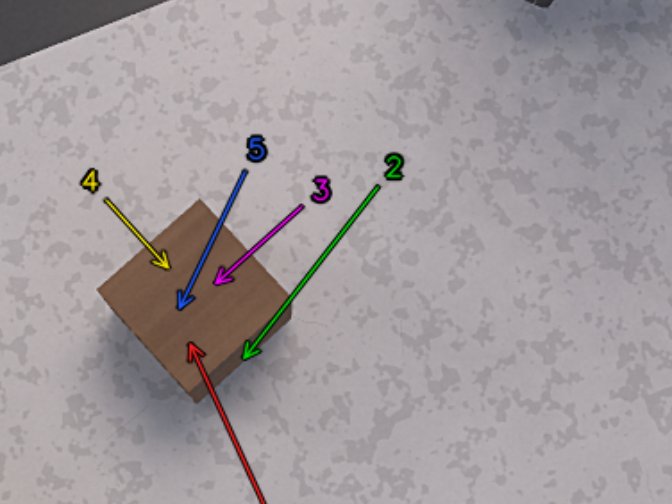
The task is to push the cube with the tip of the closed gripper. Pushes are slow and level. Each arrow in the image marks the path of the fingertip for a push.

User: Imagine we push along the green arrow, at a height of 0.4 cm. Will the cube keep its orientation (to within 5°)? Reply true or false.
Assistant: false
